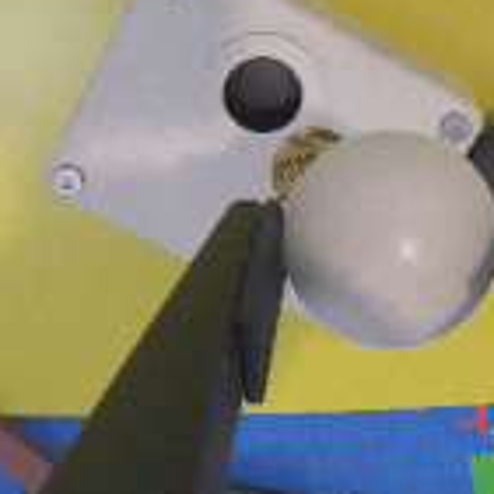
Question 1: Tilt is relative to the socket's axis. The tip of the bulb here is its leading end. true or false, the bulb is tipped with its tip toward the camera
false
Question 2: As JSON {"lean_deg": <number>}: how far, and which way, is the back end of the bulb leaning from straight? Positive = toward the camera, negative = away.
{"lean_deg": 6}
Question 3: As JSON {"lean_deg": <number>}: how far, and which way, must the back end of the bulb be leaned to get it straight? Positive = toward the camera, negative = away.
{"lean_deg": -6}
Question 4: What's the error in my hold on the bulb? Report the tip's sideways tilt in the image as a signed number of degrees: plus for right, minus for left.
-19°
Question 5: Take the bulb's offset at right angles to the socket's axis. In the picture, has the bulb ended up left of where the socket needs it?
No
